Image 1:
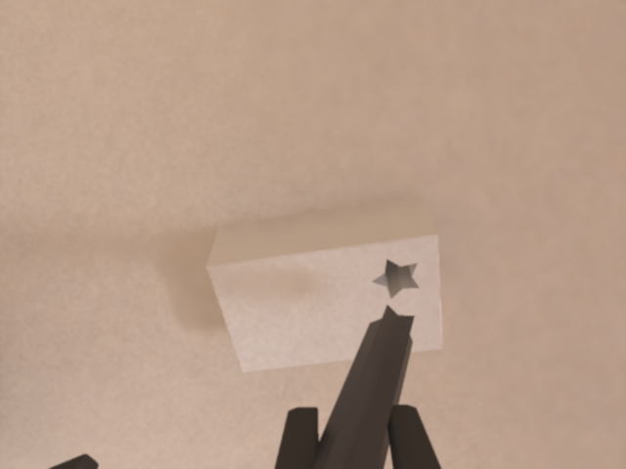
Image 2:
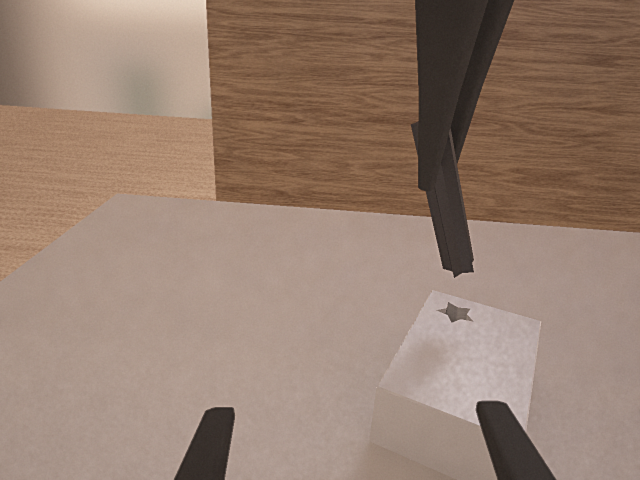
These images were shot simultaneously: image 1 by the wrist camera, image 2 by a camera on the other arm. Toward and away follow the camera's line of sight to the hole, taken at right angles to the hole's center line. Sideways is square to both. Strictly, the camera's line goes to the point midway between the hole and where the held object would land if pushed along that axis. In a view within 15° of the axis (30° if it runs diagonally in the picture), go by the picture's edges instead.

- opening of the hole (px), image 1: [397, 278]
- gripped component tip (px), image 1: [393, 326]
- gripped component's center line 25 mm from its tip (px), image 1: [379, 371]
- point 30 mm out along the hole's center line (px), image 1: [412, 340]
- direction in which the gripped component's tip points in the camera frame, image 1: [0.30, -0.28, 0.91]
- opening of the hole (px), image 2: [456, 312]
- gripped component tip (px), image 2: [459, 267]
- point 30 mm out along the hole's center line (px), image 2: [468, 254]
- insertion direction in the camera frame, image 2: [-0.05, 0.89, 0.44]
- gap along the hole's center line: 0.0254 m
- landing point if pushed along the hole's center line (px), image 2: [449, 316]
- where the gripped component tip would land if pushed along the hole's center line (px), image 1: [383, 275]

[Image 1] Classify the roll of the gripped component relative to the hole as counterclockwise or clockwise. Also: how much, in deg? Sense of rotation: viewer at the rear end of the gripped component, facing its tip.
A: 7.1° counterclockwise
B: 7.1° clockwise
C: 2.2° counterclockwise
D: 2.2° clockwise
B

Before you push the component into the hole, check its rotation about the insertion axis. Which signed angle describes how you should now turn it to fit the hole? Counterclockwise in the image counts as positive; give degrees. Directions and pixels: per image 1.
+7.1°

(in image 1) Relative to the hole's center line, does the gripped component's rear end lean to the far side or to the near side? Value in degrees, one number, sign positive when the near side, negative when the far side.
17.5

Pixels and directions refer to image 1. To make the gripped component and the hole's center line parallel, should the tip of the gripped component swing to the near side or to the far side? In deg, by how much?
near side, 17.5°

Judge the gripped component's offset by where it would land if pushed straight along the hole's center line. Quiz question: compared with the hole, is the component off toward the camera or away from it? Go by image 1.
Toward it

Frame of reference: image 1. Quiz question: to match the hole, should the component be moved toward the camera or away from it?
Away from it

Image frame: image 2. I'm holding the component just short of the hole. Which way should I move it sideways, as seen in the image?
Right.

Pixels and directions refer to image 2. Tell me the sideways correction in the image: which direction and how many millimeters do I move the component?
Right, 2.4 mm
